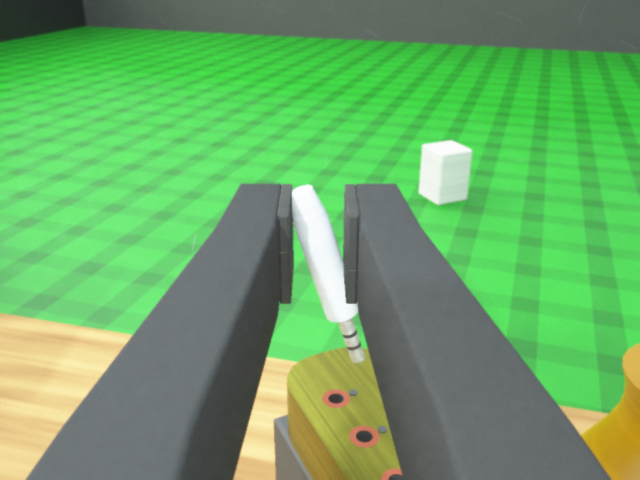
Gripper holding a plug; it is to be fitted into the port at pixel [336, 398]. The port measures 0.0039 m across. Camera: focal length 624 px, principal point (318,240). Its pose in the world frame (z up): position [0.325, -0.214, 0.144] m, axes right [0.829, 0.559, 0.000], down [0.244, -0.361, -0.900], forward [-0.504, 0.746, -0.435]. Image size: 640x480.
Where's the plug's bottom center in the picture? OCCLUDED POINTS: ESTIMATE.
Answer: (358,359)

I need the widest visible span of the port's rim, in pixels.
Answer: 16 px

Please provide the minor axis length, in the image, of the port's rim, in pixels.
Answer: 10 px

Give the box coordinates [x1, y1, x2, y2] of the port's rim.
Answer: [328, 393, 343, 403]

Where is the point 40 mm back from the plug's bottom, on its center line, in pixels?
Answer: (308,212)

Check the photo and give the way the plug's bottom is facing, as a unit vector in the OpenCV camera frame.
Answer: [0.30, 0.86, 0.41]

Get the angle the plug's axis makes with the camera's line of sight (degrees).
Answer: 54.7°

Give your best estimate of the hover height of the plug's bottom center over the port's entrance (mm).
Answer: 9.8 mm

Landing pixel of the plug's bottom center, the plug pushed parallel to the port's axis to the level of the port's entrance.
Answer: (357,392)

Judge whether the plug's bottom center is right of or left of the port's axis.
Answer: Right

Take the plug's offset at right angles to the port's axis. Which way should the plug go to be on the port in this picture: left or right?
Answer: left

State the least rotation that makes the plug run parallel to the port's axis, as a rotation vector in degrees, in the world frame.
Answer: [-9, 15, 0]

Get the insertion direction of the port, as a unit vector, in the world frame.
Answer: [0.00, 0.00, -1.00]

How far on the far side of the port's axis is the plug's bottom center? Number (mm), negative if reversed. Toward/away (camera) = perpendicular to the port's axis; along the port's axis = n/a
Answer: 2.6

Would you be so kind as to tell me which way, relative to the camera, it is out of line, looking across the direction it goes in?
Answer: Away from the camera

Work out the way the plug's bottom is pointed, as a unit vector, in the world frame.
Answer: [0.25, 0.16, -0.95]

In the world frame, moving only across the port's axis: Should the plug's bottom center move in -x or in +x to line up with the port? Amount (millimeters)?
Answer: -x, 3.2 mm

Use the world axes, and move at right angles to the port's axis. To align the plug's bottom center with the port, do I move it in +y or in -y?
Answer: -y

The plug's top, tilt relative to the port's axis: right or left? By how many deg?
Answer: Left, 17.3°

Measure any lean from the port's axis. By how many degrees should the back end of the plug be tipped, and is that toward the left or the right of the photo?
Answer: 17.3°, toward the right.
